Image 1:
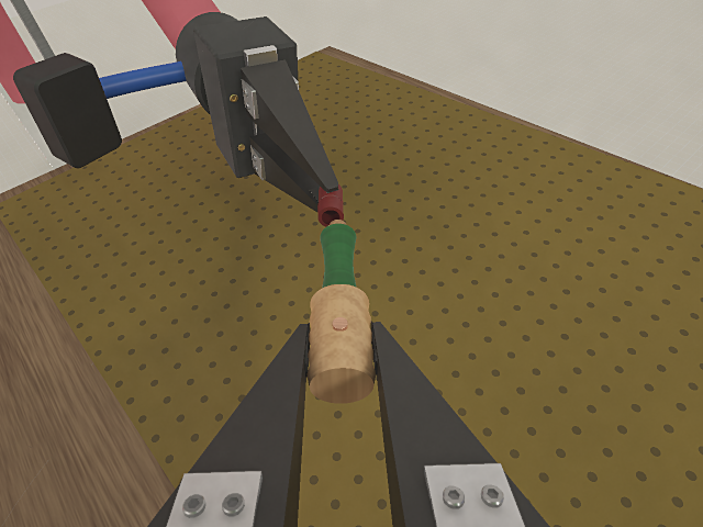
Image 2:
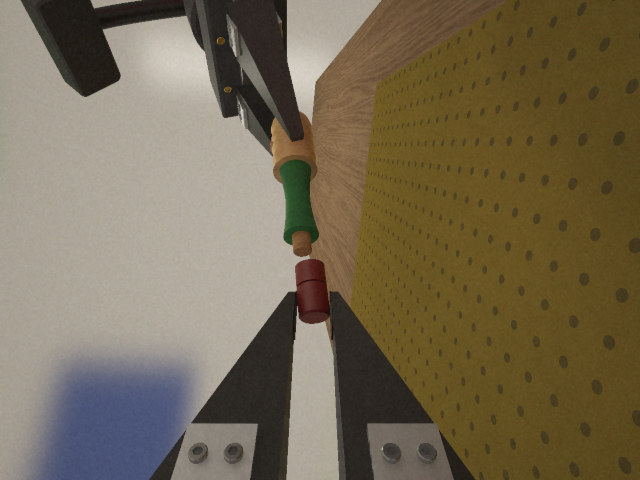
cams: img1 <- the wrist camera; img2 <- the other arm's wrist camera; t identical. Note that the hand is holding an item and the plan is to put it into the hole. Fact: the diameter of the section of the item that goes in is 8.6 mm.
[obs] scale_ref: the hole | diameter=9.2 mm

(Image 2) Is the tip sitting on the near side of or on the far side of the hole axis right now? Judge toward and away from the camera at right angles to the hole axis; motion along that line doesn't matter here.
Far side
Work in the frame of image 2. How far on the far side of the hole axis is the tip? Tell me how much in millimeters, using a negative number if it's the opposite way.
3
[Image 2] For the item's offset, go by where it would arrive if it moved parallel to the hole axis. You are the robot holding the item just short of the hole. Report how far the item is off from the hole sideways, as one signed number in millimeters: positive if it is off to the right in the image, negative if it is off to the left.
-2 mm
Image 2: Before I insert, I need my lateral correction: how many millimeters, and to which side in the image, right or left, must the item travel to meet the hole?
2 mm, right
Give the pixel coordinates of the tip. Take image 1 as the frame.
(337, 226)
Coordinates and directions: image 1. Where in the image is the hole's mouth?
(330, 217)
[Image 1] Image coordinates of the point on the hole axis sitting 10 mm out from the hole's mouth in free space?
(330, 230)
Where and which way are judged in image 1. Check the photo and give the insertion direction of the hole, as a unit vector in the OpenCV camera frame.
[-0.03, -0.68, 0.74]
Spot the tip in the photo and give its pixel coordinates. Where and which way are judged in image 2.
(302, 251)
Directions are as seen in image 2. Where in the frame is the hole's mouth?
(309, 266)
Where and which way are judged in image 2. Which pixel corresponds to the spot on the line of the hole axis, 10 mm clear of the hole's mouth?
(307, 247)
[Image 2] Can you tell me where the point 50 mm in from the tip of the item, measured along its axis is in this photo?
(295, 172)
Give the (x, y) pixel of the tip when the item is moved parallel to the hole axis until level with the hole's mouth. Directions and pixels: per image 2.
(304, 271)
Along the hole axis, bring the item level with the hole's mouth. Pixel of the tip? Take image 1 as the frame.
(337, 213)
